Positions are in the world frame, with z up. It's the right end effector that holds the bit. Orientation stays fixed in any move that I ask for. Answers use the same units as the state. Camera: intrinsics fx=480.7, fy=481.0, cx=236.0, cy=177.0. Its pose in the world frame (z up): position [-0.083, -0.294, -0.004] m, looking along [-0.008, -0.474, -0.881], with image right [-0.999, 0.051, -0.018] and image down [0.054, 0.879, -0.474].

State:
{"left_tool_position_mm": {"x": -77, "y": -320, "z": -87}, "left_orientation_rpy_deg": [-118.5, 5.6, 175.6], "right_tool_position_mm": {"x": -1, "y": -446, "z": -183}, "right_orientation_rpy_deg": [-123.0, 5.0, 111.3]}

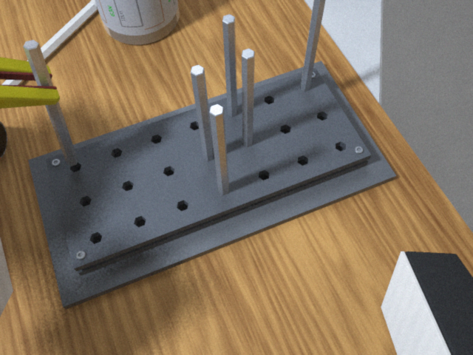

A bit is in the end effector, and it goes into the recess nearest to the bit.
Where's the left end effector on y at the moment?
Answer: -320 mm
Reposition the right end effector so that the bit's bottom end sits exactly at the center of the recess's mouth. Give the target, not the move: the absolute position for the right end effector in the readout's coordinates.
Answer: {"x": -1, "y": -447, "z": -190}
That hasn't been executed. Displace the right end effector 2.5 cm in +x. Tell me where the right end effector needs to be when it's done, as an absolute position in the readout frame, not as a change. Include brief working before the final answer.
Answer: Now at {"x": -1, "y": -446, "z": -183}
Move by {"x": 25, "y": 0, "z": 0}
x: -1 + 25 = 24
y: -446 + 0 = -446
z: -183 + 0 = -183
So: {"x": 24, "y": -446, "z": -183}
